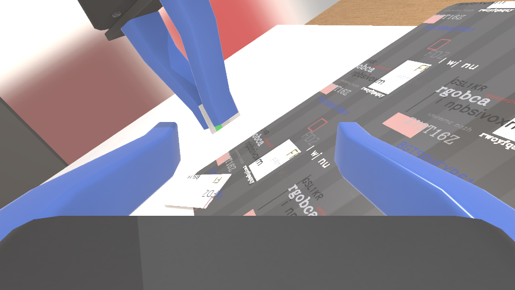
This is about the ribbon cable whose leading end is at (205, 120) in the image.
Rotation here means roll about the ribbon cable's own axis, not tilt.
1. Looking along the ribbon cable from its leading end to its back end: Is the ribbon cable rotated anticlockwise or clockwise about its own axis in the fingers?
clockwise
